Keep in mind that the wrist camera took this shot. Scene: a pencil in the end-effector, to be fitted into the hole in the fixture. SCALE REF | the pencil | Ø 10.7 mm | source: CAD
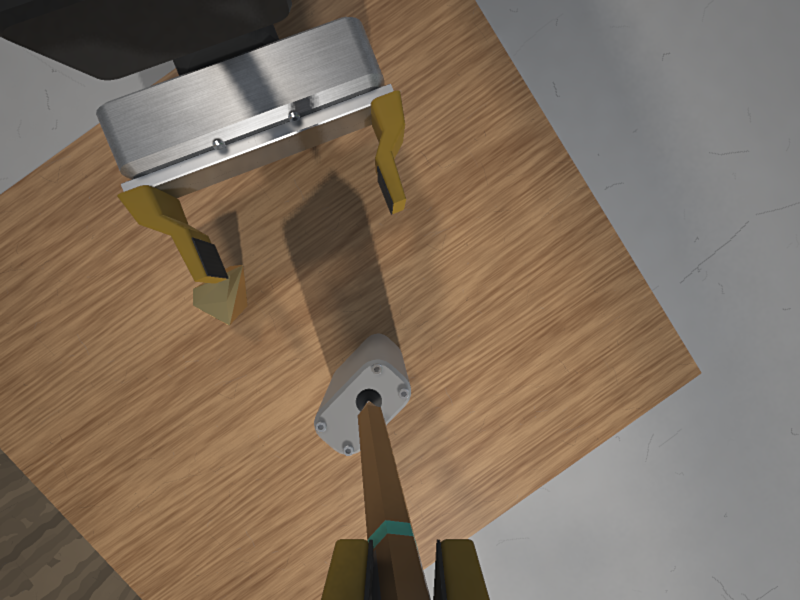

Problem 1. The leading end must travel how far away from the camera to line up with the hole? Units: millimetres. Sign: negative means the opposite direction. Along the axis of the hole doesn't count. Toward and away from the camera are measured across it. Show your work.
Leading end at (368, 402), hole at (368, 401)
Gap along the axis ≈ 13.5 mm
Pushed straight in, it lands at (369, 390)
Its miss has a component of 10.9 px towards the camera
Scale that way ≈ 2.09 px/mm
Offset = 10.9 / 2.09 = 5.2 mm
So: 5.2
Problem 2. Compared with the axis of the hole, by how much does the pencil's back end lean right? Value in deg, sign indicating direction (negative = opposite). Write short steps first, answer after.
Leading end at (368, 402)
50 mm back along its center line: (380, 472)
If it were straight, that would be at (362, 474)
The difference has a component of 17.7 px right
At about 3.63 px/mm, that's 17.7 / 3.63 = 4.9 mm
Its back end leans asin(4.9 / 50) = 6° that way, so its leading end points left
So: 6
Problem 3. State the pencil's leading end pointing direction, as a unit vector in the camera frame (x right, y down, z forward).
[-0.16, -0.09, 0.98]
